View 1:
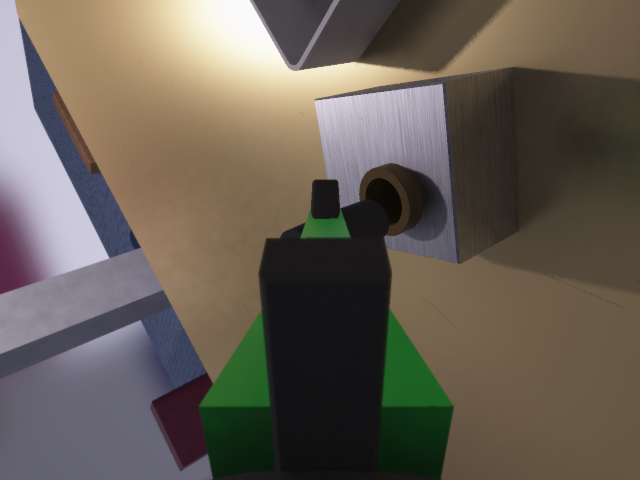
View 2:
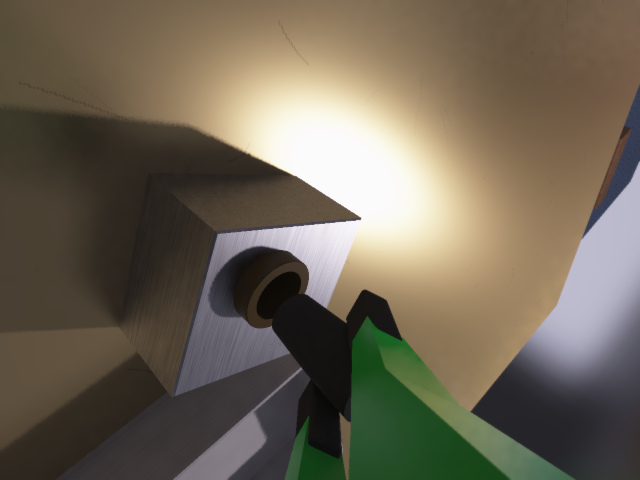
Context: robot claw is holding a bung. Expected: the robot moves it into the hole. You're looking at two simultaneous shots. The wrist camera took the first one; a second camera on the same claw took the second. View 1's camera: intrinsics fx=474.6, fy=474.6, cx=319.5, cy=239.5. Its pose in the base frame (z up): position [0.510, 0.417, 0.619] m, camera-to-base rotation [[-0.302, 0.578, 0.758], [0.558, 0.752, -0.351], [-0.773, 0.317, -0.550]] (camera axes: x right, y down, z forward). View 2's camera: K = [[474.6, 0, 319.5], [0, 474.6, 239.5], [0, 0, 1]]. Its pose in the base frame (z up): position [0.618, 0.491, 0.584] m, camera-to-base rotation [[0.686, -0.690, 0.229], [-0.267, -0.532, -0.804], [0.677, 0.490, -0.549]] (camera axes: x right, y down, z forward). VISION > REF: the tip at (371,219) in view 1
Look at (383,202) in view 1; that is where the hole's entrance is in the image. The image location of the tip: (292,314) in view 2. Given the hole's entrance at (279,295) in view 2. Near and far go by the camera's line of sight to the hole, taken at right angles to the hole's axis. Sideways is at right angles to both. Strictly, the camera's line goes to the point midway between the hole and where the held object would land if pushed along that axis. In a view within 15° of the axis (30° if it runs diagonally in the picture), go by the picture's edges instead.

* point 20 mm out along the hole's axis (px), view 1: (344,217)
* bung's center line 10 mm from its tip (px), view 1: (353,229)
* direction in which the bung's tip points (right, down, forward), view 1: [0.70, -0.37, 0.61]
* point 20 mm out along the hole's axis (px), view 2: (319,330)
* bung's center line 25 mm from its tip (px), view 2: (344,365)
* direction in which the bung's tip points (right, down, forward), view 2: [-0.62, -0.46, 0.64]
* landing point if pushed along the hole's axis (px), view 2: (268,293)
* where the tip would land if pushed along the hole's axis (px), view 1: (395,210)

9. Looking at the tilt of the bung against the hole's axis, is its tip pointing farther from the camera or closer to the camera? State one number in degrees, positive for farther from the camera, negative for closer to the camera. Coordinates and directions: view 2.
6

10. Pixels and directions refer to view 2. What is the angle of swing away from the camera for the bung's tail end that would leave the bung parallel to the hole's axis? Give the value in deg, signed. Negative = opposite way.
6

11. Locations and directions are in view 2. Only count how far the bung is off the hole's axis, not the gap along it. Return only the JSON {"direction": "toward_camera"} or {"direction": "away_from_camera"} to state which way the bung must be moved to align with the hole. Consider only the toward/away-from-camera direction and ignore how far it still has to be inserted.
{"direction": "away_from_camera"}

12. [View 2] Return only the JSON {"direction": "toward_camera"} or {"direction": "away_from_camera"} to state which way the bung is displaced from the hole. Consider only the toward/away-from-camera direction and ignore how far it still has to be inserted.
{"direction": "toward_camera"}

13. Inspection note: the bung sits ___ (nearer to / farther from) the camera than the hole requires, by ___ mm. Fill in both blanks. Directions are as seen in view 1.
Nearer to, 5 mm

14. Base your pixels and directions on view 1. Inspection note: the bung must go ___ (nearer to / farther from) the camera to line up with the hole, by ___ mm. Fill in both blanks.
Farther from, 5 mm

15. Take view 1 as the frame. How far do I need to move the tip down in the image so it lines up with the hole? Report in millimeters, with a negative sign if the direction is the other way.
-4

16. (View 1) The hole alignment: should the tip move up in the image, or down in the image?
up
